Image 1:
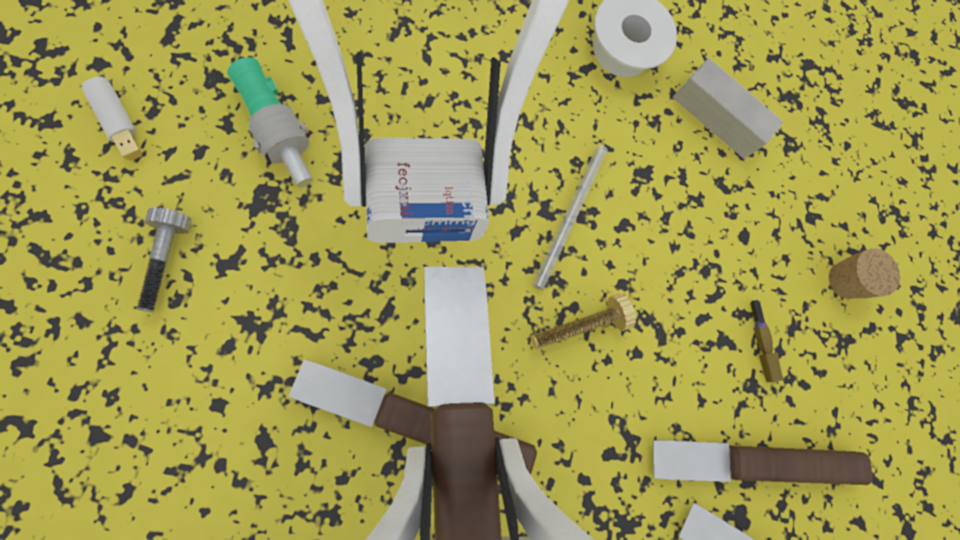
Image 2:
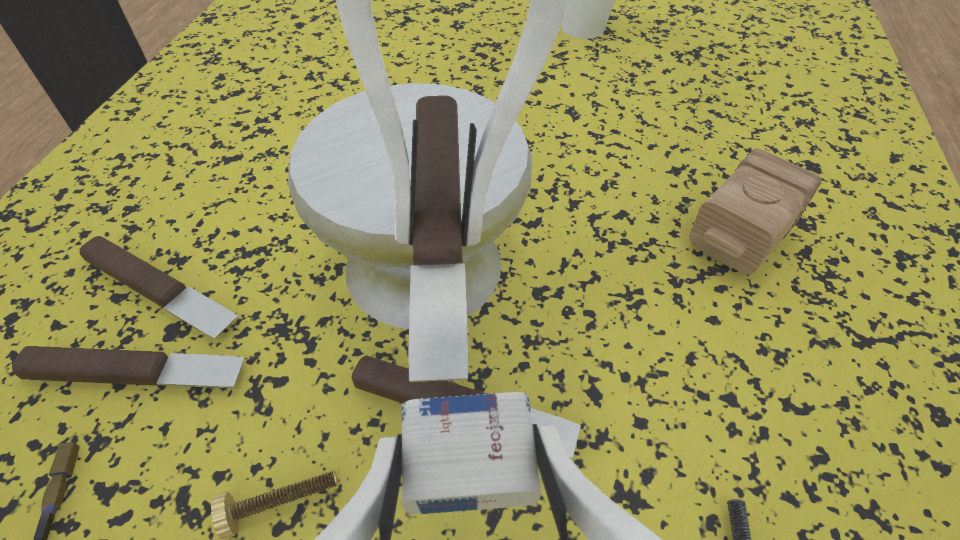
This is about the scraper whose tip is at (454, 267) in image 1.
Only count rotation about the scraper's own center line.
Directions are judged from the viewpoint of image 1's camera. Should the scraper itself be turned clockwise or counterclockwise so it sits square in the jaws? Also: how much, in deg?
Counterclockwise, 9 degrees
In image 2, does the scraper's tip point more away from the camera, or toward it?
Toward
